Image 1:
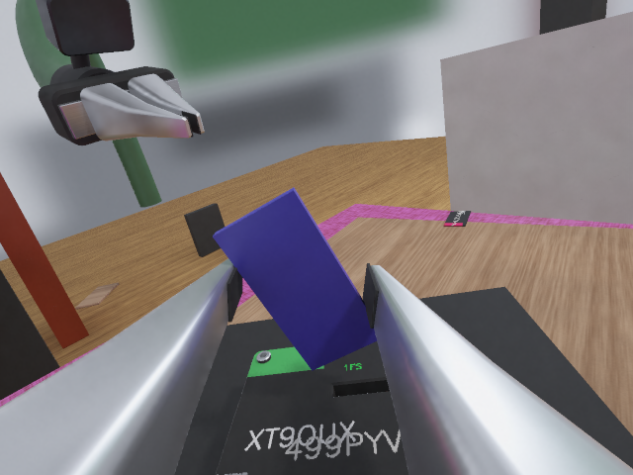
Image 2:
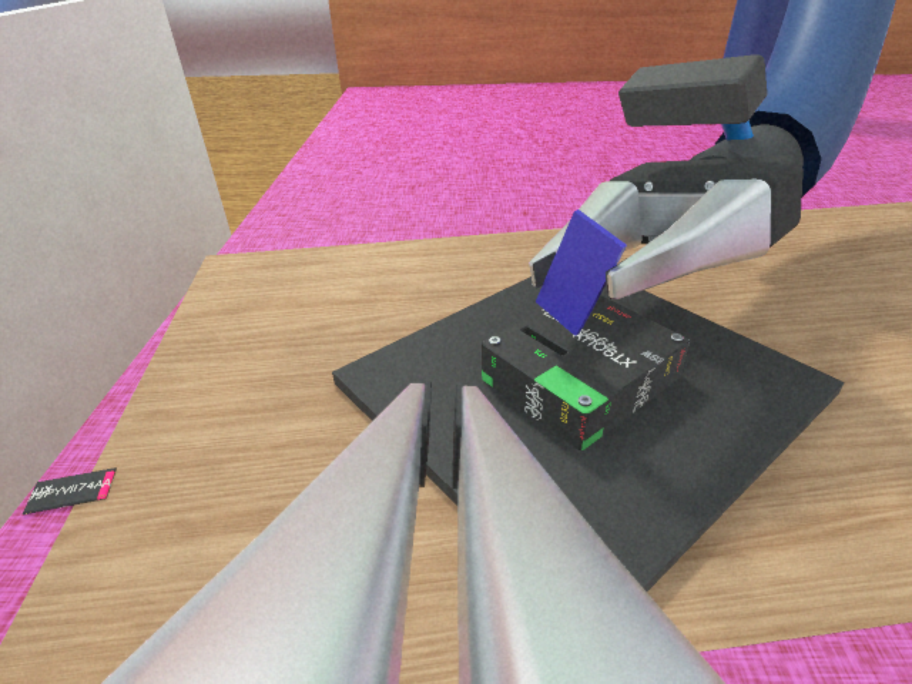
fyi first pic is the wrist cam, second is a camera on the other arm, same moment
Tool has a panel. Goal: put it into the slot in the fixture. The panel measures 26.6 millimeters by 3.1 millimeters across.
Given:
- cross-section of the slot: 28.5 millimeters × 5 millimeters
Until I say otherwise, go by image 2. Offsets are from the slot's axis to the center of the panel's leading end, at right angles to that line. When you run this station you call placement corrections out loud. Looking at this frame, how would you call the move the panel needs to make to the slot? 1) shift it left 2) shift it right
1

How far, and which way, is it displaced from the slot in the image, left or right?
5 mm right

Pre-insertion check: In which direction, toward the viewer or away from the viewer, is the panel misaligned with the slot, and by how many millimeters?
Toward the viewer, 3 mm

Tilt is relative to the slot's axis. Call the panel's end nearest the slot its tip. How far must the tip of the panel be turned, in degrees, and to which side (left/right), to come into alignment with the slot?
15 degrees, right

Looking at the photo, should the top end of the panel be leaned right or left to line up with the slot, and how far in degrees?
Left, 15°

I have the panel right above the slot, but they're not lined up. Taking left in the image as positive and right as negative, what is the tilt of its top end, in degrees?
-15°

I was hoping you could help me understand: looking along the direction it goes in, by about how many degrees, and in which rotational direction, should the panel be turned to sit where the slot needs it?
4° clockwise

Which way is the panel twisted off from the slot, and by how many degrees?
Counterclockwise, 4°

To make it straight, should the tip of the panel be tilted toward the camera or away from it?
The tip should be tilted 11° toward the camera.

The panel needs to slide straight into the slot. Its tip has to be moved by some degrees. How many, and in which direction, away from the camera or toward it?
11 degrees, toward the camera.

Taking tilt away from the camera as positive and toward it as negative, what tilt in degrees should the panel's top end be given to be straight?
+11°
